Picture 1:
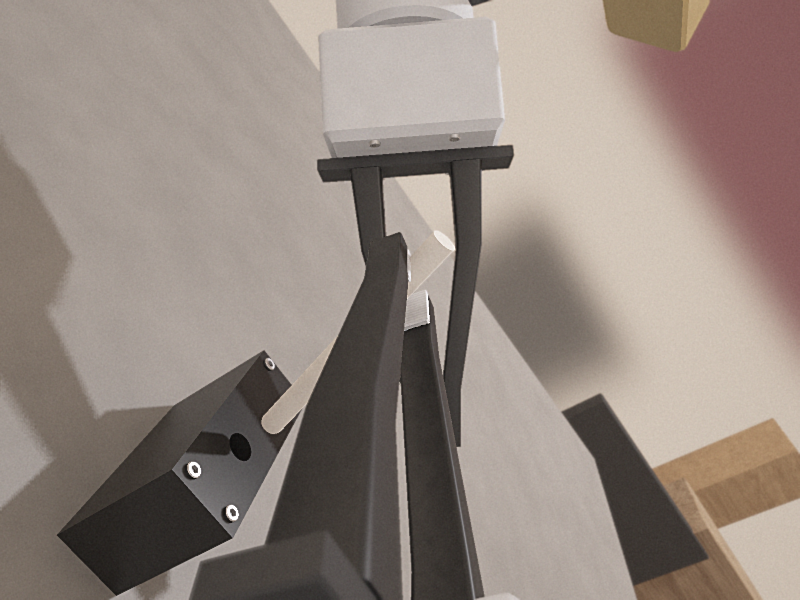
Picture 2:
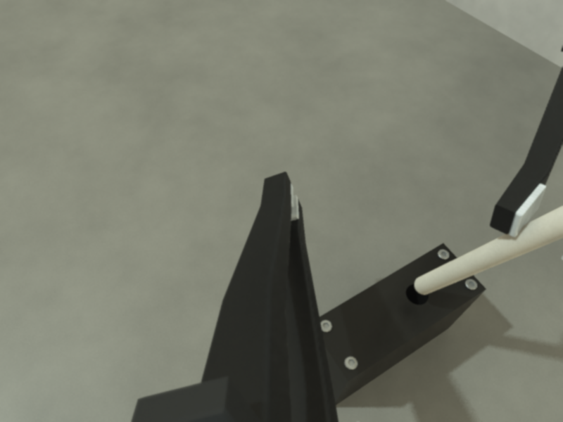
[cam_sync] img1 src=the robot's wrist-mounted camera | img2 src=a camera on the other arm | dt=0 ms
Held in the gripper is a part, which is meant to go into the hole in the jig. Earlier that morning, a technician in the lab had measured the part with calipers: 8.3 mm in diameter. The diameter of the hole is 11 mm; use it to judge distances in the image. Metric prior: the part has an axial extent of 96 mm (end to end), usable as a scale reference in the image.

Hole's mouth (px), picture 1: [240, 446]
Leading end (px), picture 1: [270, 425]
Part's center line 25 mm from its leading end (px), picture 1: [309, 383]
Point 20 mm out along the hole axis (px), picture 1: [281, 423]
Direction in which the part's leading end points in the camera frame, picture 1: [-0.62, 0.65, 0.42]
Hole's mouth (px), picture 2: [417, 294]
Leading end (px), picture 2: [421, 286]
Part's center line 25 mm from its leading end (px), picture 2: [452, 272]
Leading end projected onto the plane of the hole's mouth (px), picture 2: [413, 298]
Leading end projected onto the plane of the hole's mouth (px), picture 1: [242, 440]

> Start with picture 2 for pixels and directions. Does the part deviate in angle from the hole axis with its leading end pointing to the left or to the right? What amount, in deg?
11° left

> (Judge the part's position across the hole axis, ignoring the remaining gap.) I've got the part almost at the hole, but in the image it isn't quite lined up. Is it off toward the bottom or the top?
bottom

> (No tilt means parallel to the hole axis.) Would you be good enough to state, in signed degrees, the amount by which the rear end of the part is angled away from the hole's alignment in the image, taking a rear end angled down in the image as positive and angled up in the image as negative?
+11°

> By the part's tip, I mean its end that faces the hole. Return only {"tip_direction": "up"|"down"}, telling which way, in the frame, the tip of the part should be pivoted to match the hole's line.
{"tip_direction": "down"}

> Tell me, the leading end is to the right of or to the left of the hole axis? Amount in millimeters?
2.0 mm left

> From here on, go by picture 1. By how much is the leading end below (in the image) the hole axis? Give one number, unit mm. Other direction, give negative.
-1.6

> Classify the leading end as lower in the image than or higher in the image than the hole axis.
Higher

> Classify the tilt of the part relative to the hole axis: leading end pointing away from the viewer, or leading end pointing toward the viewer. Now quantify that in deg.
9° away
